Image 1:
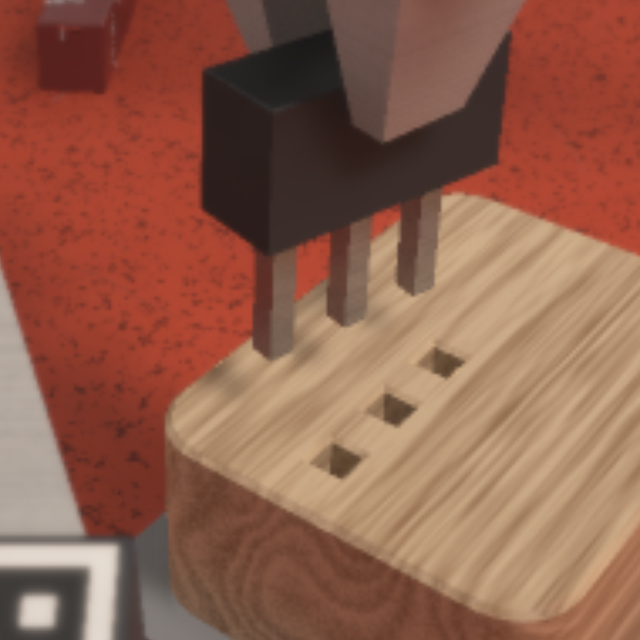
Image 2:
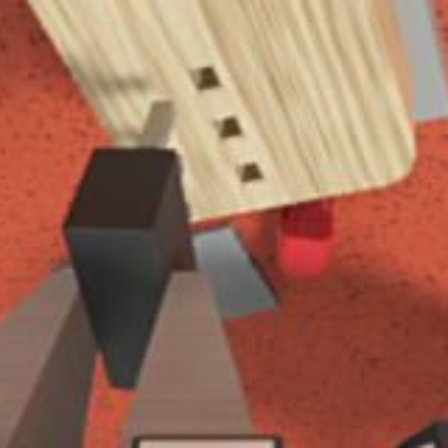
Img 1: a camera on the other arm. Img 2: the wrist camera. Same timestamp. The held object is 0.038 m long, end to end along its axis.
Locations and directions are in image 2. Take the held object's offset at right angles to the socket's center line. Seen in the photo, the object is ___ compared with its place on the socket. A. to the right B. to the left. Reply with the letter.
B
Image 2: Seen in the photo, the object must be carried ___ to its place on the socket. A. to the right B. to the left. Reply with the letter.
A
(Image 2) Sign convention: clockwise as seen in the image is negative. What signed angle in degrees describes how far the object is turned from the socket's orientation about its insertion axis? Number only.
-15
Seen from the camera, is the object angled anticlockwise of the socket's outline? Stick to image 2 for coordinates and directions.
No
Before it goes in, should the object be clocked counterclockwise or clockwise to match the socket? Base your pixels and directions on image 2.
counterclockwise
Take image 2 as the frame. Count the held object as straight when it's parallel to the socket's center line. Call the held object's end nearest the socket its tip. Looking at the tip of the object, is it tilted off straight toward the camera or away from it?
Away
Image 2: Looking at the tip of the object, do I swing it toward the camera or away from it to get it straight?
Toward
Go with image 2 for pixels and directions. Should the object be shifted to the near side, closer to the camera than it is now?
Yes
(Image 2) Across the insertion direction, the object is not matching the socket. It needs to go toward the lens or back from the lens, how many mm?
Toward the lens, 3 mm.
